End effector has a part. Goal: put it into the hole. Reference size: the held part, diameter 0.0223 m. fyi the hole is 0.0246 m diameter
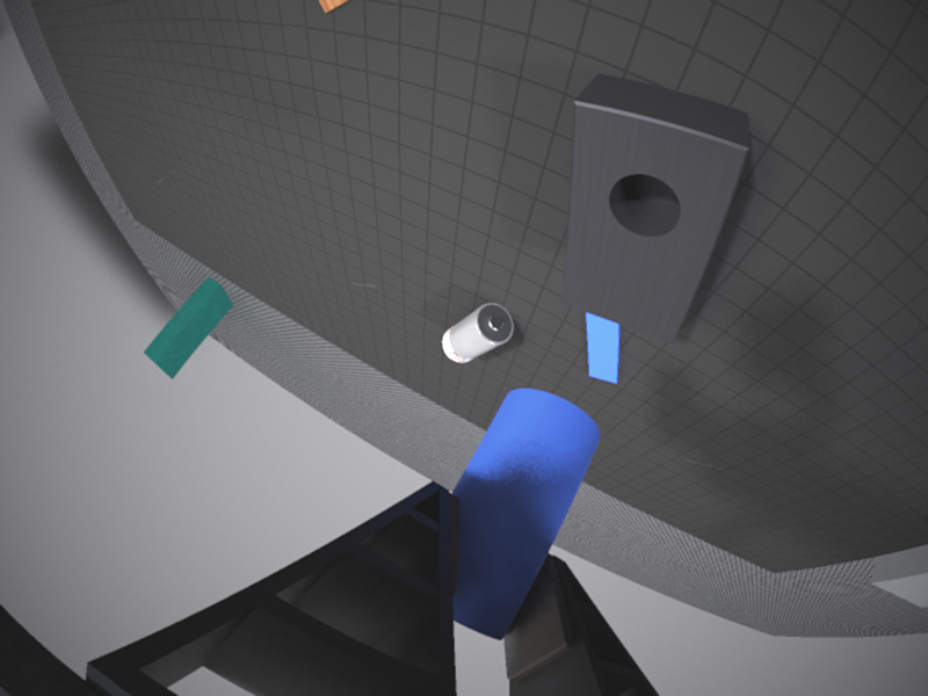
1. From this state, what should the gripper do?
It's lined up and straight, so slide it straight in.
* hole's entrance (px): [644, 206]
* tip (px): [551, 420]
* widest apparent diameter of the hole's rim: 74 px
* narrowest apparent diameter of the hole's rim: 59 px
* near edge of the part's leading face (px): [561, 398]
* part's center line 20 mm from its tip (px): [510, 502]
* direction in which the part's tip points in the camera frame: [0.48, -0.75, 0.46]
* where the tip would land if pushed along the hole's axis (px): [642, 205]
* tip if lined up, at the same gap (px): [554, 421]
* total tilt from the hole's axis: 0.0°
